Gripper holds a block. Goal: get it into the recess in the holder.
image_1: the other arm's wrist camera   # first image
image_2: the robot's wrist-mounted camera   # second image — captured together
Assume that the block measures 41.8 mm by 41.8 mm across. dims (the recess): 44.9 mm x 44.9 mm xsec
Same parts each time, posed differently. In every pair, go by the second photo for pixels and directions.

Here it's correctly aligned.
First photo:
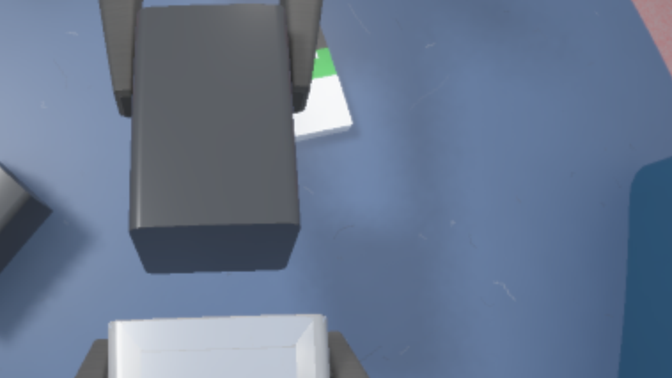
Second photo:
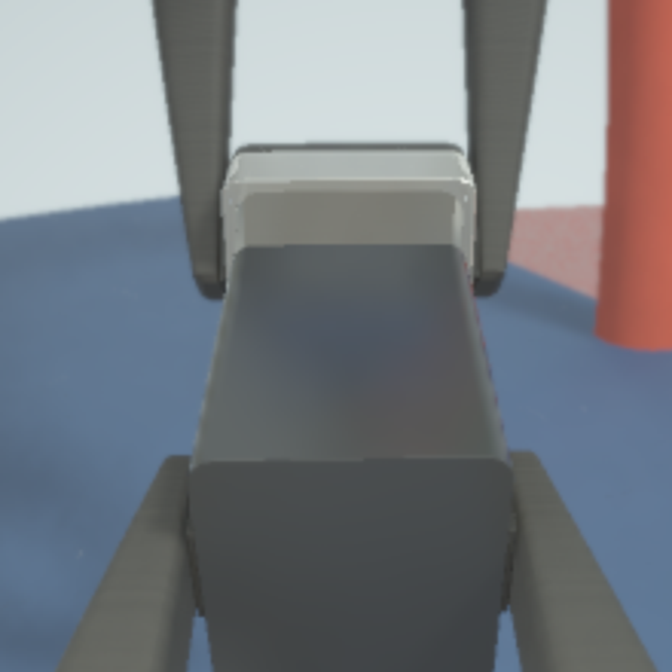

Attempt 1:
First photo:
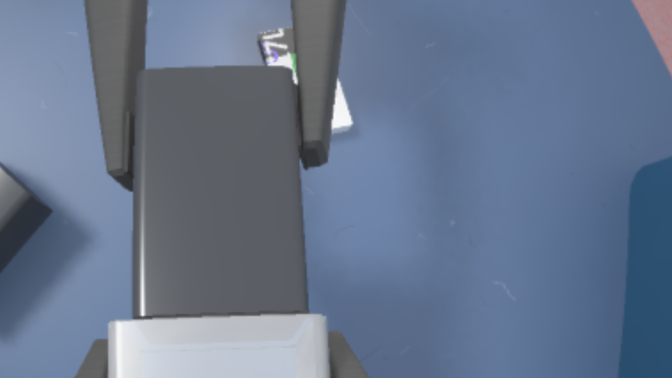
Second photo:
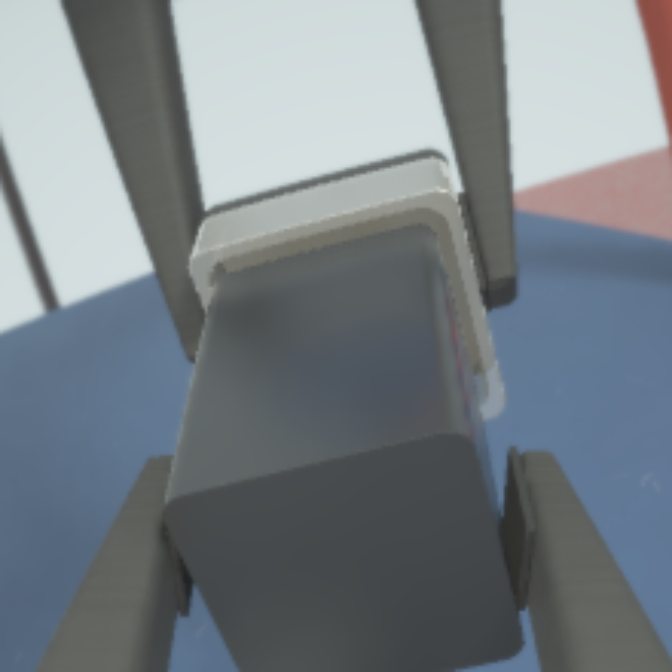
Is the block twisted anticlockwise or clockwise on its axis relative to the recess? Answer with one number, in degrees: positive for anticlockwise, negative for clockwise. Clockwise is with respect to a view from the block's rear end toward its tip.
0
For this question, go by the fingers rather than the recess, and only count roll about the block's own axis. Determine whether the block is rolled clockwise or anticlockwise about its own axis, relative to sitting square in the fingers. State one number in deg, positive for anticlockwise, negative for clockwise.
+15
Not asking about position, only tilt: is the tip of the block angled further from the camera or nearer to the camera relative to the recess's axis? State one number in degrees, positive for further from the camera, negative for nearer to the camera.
0
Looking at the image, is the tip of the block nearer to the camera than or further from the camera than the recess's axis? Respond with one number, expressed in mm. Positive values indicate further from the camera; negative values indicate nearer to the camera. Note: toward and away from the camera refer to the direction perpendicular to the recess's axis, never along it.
+0.9
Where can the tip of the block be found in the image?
(350, 346)
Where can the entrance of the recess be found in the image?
(353, 338)
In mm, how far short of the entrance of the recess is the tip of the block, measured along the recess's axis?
1.6 mm
